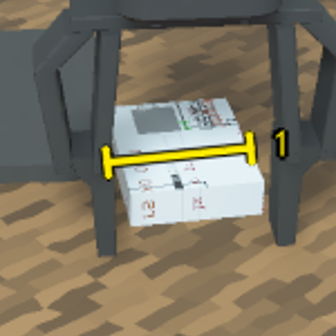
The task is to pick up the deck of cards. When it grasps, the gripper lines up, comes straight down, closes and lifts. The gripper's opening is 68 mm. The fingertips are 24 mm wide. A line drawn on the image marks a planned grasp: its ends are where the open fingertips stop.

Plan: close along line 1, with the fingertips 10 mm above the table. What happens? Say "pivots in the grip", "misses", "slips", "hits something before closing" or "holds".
holds
